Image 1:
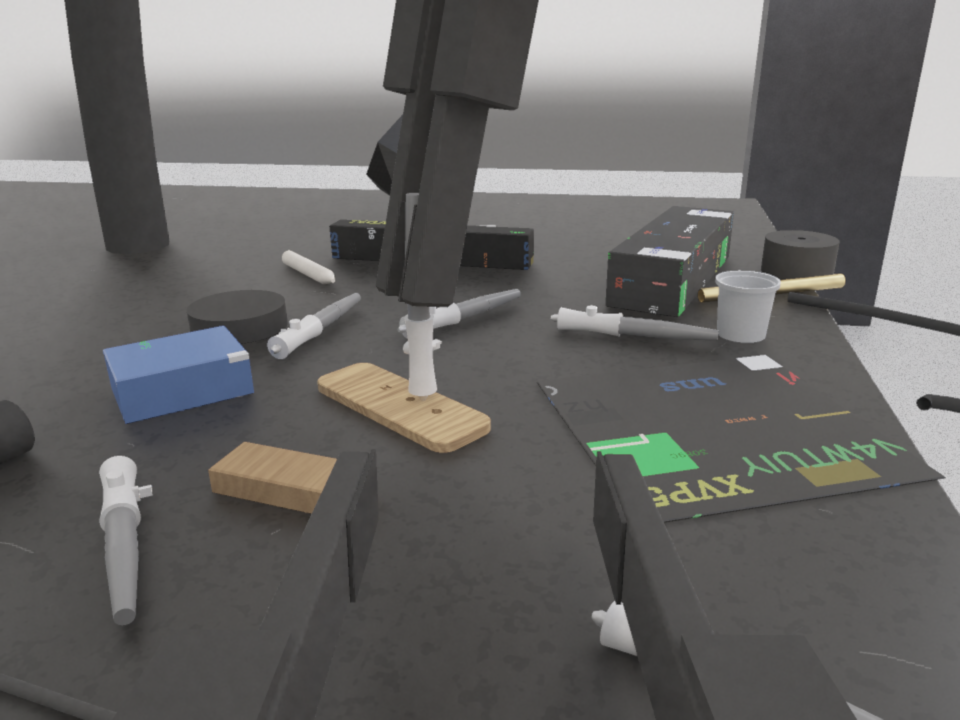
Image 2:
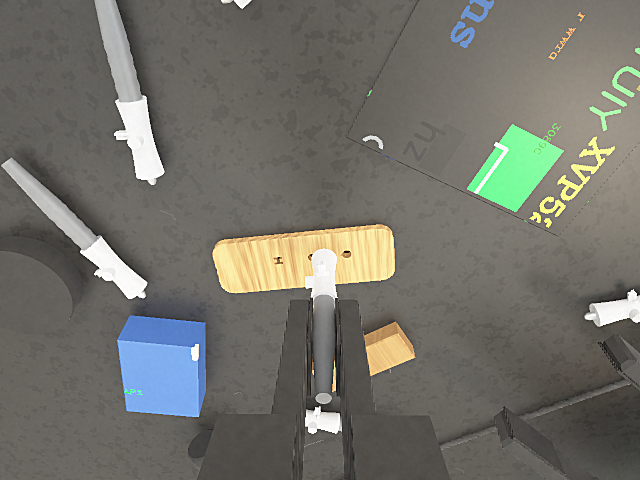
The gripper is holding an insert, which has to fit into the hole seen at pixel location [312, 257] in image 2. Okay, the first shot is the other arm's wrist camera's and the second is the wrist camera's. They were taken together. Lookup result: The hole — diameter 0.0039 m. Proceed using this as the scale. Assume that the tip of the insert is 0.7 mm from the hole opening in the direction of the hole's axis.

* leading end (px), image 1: (423, 400)
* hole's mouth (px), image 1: (410, 399)
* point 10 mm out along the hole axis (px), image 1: (409, 375)
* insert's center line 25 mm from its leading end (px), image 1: (420, 340)
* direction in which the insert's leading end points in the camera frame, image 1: [0.02, 0.92, 0.40]
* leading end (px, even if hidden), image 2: (324, 253)
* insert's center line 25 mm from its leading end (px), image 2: (324, 288)
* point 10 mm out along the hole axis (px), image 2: (311, 270)
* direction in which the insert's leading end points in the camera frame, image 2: [0.01, -0.52, 0.85]
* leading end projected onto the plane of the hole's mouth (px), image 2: (324, 252)
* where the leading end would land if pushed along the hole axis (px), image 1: (423, 401)
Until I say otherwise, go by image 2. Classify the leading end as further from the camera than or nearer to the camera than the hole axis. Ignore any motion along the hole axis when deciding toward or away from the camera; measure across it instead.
nearer
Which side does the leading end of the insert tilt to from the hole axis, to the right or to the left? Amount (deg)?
0.0°
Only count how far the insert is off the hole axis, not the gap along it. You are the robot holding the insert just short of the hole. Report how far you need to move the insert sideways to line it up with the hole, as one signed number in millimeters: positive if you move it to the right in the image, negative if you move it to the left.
-5.1 mm
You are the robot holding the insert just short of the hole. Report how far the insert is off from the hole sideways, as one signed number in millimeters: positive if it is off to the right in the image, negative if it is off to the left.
+5.1 mm
